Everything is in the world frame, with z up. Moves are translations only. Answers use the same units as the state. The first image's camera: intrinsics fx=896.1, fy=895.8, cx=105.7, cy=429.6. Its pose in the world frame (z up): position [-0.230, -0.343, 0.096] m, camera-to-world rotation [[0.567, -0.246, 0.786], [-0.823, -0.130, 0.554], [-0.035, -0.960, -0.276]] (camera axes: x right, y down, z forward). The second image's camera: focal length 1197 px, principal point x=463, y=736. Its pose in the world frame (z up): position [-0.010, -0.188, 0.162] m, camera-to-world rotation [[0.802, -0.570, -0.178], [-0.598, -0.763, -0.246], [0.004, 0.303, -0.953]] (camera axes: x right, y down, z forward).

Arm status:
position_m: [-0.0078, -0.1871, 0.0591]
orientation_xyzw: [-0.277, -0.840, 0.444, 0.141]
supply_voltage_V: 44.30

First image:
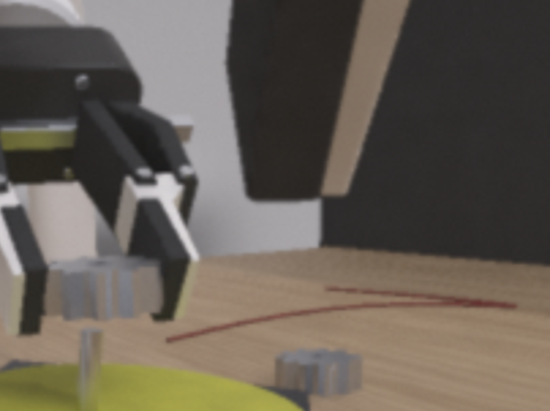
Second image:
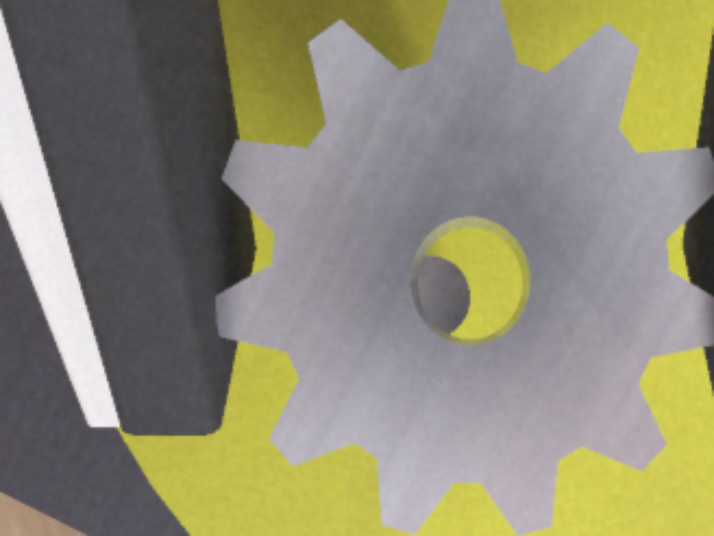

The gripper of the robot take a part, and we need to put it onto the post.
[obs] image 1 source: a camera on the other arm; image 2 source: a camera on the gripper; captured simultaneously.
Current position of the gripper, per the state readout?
[-0.0078, -0.1871, 0.0591]
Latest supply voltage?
44.30 V
